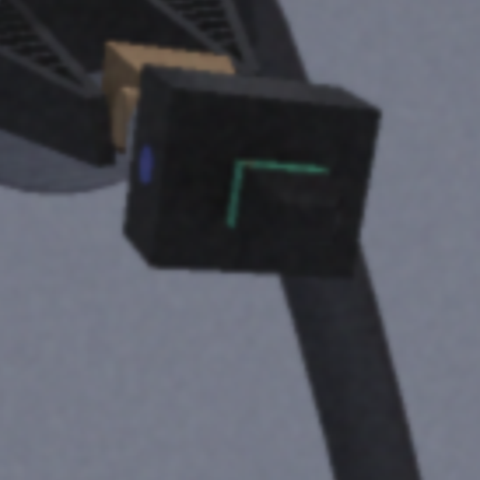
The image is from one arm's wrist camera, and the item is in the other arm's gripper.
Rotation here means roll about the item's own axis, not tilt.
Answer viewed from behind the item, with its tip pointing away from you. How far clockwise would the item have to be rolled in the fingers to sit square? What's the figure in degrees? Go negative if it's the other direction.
15
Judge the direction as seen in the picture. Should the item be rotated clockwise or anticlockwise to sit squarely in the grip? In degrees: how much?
15° anticlockwise
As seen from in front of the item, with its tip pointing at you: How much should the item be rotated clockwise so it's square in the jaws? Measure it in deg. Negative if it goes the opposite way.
-15
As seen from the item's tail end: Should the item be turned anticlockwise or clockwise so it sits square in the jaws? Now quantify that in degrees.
15° clockwise
